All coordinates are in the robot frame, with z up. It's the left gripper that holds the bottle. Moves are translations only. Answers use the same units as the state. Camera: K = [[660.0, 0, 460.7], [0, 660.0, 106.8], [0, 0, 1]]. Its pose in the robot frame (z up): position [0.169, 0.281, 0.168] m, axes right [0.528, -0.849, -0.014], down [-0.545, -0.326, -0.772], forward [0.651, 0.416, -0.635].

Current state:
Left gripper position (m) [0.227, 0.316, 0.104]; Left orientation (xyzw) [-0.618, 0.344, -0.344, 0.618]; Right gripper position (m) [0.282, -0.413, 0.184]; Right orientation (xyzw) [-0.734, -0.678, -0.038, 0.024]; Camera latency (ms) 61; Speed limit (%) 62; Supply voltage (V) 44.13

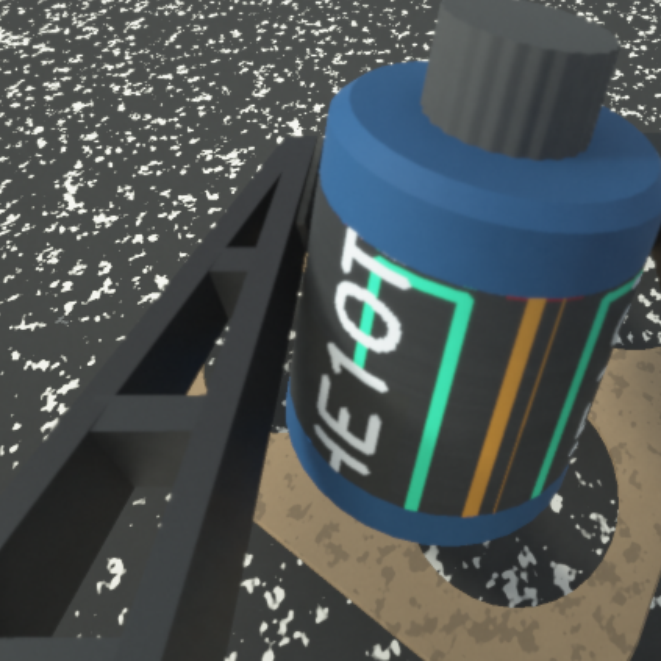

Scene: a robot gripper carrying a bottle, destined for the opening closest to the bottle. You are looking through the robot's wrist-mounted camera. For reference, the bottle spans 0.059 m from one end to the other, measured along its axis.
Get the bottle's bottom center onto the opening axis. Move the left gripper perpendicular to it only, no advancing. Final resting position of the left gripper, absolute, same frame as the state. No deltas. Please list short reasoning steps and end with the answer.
Now at [0.227, 0.316, 0.104]
Move by [0.014, -0.007, 0.000]
x: 0.227 + 0.014 = 0.241
y: 0.316 - 0.007 = 0.309
z: 0.104 + 0.000 = 0.104
=> [0.241, 0.309, 0.104]
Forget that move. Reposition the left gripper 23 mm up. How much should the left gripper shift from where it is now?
[0.000, 0.000, 0.023]
